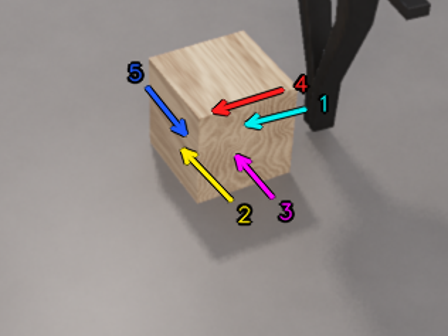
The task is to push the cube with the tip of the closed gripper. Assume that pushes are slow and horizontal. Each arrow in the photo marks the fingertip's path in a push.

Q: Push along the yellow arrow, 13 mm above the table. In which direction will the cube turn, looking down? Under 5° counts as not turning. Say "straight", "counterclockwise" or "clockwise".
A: clockwise
